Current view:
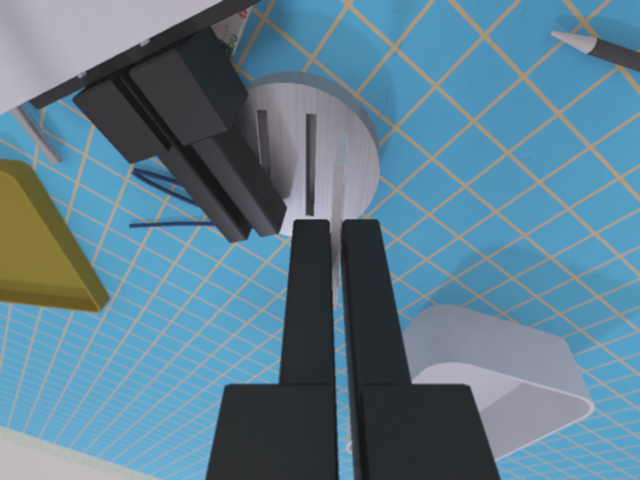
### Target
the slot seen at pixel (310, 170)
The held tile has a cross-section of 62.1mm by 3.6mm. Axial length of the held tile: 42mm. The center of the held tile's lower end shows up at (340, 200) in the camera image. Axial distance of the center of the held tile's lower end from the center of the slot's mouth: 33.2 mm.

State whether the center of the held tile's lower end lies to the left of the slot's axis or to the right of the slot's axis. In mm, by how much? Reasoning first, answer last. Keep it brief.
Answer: Leading end at (340, 200), slot at (310, 170)
Gap along the axis ≈ 33.2 mm
Pushed straight in, it lands at (346, 164)
Its miss has a component of 33.8 px to the right
Scale that way ≈ 1.83 px/mm
Offset = 33.8 / 1.83 = 18.5 mm
Final answer: Right, 18.5 mm
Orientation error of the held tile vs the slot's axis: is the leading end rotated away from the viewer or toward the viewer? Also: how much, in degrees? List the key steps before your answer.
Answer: Leading end at (340, 200)
30 mm back along its center line: (337, 230)
If it were straight, that would be at (333, 241)
The difference has a component of 10.9 px toward the viewer
At about 1.88 px/mm, that's 10.9 / 1.88 = 5.8 mm
Its back end leans asin(5.8 / 30) = 11° that way, so its leading end points away from the viewer
Final answer: Away, 11°
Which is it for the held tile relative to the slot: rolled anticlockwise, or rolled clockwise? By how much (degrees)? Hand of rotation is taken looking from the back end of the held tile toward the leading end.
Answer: Anticlockwise, 2°
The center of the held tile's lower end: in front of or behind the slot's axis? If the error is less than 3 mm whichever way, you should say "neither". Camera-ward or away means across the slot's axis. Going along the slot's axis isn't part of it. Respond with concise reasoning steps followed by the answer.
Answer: Leading end at (340, 200), slot at (310, 170)
Gap along the axis ≈ 33.2 mm
Pushed straight in, it lands at (346, 164)
Its miss has a component of 14.0 px toward the viewer
Scale that way ≈ 1.61 px/mm
Offset = 14.0 / 1.61 = 8.7 mm
Final answer: In front
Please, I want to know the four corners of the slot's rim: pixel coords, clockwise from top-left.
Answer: (305, 114), (315, 114), (313, 216), (305, 215)
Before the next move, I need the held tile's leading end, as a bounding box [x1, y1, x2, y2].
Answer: [334, 132, 348, 255]
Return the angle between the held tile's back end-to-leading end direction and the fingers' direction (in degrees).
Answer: 12°
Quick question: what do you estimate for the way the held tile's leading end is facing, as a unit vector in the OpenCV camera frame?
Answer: [0.10, -0.50, 0.86]
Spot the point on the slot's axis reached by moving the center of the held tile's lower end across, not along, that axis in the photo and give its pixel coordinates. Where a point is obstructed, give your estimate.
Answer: (299, 205)
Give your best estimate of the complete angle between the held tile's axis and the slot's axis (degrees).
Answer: 11°
